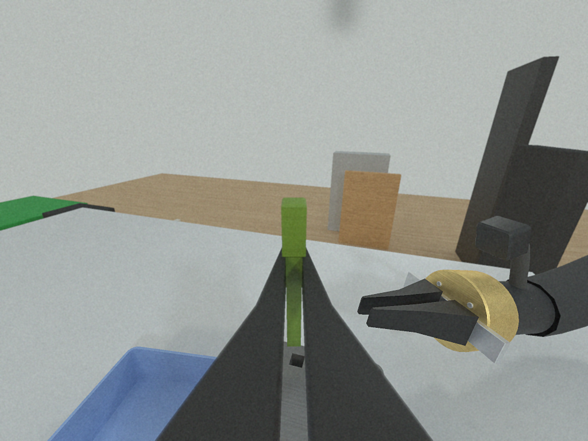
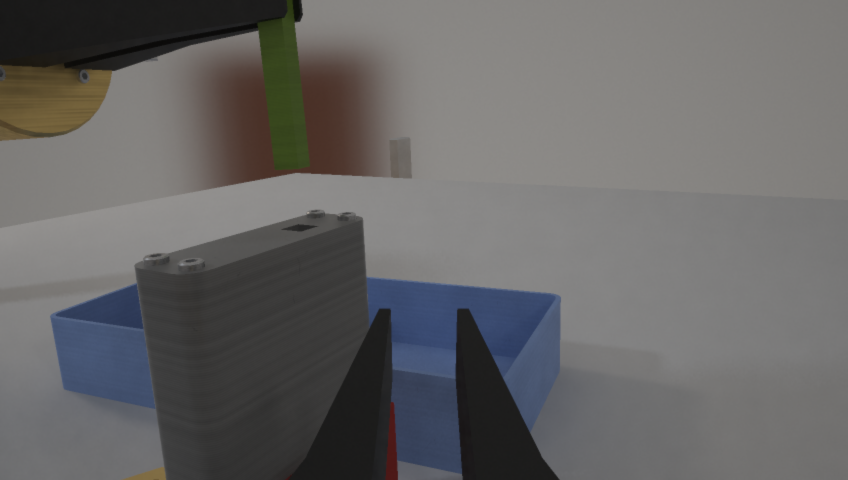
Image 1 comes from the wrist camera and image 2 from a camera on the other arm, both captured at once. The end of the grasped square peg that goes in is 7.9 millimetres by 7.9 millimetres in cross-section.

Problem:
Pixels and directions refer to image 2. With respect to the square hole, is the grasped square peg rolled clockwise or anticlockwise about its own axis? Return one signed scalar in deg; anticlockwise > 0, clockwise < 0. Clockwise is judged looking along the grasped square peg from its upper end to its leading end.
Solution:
14.8

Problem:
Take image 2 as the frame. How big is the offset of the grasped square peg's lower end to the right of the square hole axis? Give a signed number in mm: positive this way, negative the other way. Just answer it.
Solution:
-1

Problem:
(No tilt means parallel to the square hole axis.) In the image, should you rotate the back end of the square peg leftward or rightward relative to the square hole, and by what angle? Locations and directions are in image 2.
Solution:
Rightward, 1.5°

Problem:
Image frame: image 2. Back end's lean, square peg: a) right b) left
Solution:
b

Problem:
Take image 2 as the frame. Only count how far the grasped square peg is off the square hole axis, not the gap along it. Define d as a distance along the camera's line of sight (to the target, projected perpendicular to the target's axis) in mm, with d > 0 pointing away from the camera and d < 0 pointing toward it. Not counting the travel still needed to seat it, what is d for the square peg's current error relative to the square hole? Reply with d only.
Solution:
3

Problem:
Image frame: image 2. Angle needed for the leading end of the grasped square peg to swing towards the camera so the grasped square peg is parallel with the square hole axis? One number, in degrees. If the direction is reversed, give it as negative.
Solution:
-2.0

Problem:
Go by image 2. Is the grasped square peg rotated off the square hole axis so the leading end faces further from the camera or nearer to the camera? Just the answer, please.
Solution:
Nearer
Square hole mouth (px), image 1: [297, 360]
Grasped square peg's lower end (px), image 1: [293, 340]
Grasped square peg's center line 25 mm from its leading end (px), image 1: [293, 307]
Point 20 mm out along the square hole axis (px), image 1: [297, 335]
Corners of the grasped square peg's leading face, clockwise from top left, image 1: [287, 335], [300, 335], [300, 346], [287, 346]
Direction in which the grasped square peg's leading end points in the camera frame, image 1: [0.00, 0.92, 0.40]
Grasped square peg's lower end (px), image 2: [292, 168]
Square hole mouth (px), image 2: [299, 227]
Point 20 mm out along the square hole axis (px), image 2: [294, 162]
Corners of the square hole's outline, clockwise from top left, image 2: [280, 229], [298, 224], [318, 226], [300, 231]
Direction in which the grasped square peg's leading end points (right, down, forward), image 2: [0.07, 0.98, 0.20]
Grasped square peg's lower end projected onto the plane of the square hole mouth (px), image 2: [297, 226]
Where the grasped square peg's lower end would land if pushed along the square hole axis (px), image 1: [293, 362]
